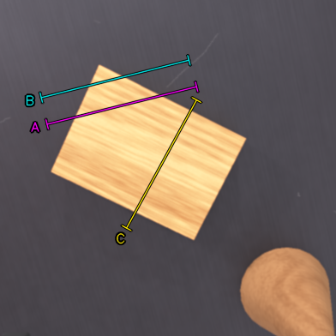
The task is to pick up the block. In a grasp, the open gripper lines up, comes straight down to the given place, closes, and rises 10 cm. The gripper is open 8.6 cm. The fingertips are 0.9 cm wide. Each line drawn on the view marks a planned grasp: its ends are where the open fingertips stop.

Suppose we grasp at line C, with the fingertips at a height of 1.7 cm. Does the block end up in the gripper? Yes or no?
Yes
